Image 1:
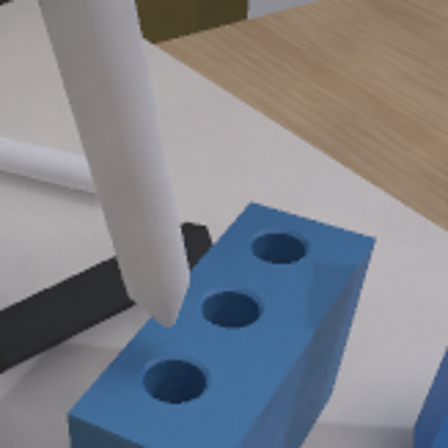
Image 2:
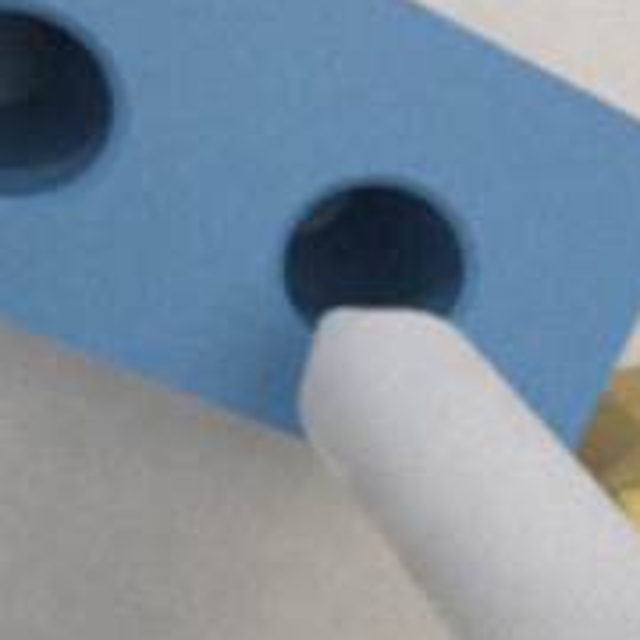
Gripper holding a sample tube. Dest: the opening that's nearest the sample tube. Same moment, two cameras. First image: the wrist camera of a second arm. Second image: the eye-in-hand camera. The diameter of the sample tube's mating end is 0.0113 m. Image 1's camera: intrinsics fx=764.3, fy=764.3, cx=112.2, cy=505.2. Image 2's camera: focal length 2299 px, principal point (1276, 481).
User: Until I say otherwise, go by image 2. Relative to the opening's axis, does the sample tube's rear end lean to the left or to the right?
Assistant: Right
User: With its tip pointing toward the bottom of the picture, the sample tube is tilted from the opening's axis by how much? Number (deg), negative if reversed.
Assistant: -12.4
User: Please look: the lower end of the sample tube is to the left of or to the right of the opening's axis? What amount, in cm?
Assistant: Left, 0.42 cm
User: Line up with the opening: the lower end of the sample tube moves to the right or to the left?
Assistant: Right
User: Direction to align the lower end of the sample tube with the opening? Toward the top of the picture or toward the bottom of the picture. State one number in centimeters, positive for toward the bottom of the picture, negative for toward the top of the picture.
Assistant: -0.13
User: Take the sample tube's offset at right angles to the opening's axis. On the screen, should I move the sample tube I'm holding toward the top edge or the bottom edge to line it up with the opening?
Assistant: top
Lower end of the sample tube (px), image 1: (168, 321)
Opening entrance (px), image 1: (174, 378)
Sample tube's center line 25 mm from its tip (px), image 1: (140, 214)
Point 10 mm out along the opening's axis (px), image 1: (177, 337)
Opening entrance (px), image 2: (377, 271)
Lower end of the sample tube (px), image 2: (339, 329)
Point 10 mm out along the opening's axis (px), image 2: (403, 300)
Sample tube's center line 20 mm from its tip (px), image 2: (448, 462)
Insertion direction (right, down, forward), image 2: [-0.50, -0.27, 0.82]
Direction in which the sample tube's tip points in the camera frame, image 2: [-0.60, -0.44, 0.67]
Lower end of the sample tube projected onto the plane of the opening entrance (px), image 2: (315, 297)
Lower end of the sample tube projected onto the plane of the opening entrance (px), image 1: (166, 363)
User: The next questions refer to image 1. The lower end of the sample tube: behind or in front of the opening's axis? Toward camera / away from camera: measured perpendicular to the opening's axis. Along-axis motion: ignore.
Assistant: Behind
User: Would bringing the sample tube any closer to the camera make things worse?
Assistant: No
